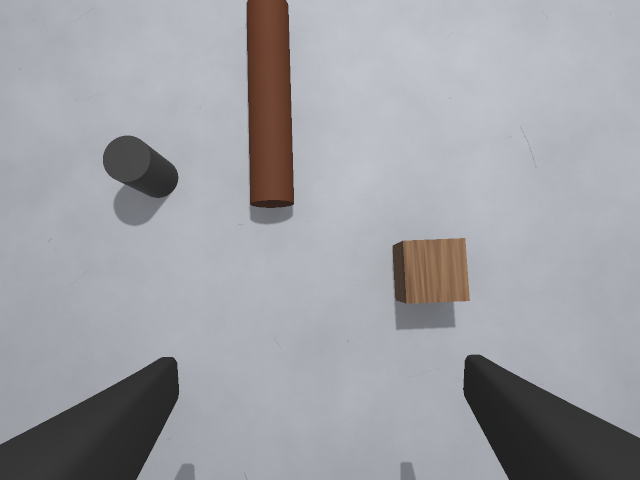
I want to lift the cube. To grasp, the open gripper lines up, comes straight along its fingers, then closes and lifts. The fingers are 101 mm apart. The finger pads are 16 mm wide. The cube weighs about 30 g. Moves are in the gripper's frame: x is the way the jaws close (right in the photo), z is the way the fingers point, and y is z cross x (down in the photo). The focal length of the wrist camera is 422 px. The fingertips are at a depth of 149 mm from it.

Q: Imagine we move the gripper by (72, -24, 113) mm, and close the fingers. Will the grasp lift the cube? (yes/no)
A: yes

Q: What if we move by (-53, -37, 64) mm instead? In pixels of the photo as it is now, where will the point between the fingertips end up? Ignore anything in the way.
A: (210, 242)

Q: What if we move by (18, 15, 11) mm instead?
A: (368, 399)
